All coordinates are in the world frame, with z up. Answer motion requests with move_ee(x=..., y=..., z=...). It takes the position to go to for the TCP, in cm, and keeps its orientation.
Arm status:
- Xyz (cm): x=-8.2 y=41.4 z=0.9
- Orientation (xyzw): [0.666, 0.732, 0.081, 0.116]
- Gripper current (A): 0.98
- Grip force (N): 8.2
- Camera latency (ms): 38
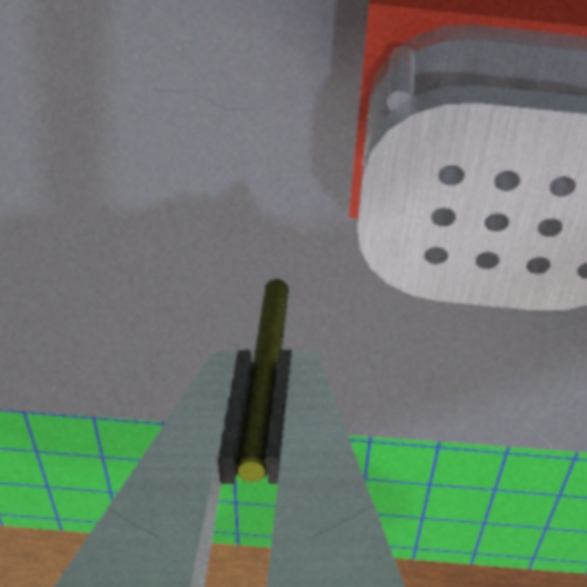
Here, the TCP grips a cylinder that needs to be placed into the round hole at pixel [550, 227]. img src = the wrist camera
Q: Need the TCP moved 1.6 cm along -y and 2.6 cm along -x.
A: move_ee(x=-10.8, y=39.8, z=0.9)
